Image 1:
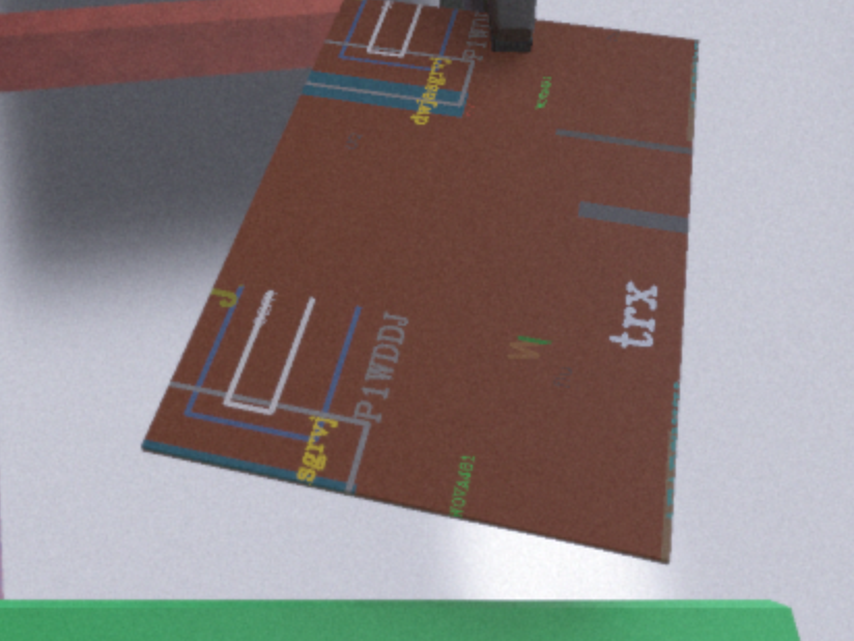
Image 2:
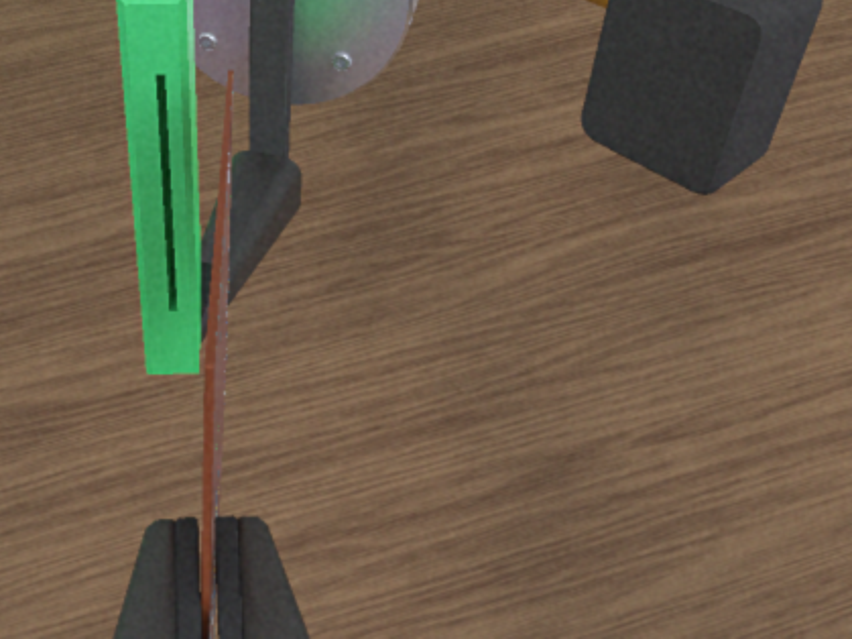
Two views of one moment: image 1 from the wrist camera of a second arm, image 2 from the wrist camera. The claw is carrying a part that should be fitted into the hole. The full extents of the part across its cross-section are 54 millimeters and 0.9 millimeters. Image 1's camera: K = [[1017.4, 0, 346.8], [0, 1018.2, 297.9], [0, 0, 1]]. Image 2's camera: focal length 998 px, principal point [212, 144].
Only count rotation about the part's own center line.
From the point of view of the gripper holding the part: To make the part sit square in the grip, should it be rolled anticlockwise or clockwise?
anticlockwise
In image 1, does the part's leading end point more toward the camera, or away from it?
toward
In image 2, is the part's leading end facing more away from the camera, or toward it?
away
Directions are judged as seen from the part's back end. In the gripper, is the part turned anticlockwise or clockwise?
clockwise
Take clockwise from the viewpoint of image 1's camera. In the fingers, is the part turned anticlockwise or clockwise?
anticlockwise
